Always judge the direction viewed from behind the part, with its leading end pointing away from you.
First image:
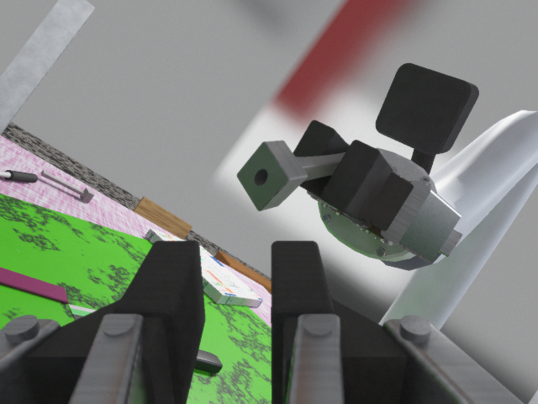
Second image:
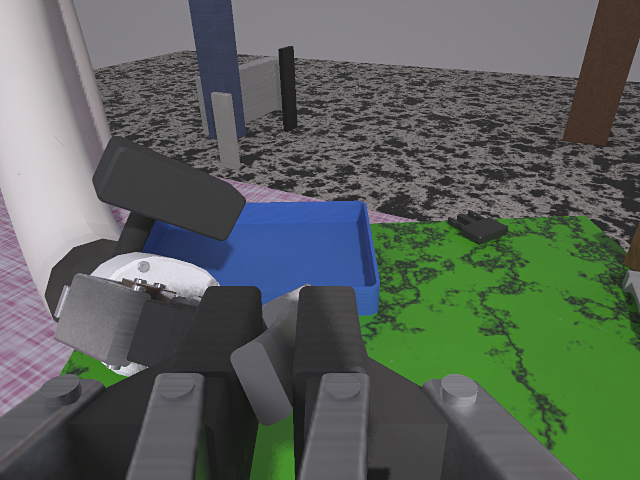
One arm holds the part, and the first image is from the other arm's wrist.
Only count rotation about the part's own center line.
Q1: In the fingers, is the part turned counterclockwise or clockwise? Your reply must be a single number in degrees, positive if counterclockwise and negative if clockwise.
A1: 25.7
